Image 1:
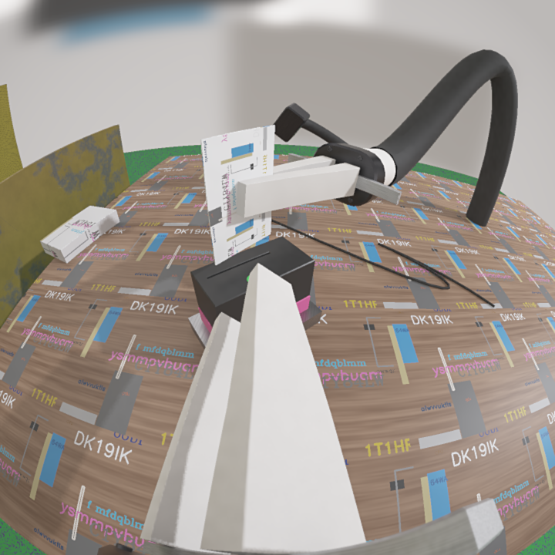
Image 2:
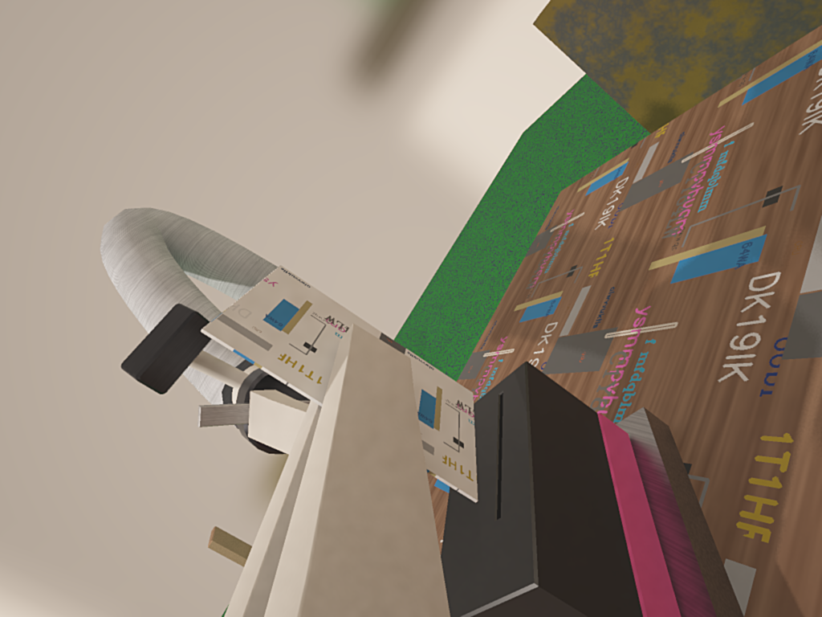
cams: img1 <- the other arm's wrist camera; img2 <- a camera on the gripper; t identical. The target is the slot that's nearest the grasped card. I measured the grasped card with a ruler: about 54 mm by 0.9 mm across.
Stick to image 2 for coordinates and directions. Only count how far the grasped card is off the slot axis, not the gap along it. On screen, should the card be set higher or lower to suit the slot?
higher
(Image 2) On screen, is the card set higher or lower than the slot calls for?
lower
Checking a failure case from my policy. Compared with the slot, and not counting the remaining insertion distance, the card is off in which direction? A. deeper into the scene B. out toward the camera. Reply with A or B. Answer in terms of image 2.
B
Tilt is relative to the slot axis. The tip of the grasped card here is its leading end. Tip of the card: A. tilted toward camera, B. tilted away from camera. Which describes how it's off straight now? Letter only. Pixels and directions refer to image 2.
A
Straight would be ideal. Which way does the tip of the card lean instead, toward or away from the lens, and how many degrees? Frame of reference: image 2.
Toward the lens, 3°
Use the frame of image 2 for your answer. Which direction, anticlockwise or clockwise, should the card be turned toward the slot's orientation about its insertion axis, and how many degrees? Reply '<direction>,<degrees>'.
clockwise,10
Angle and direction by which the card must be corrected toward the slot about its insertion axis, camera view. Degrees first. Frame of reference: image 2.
10° clockwise
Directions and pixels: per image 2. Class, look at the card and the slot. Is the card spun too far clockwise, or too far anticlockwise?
anticlockwise
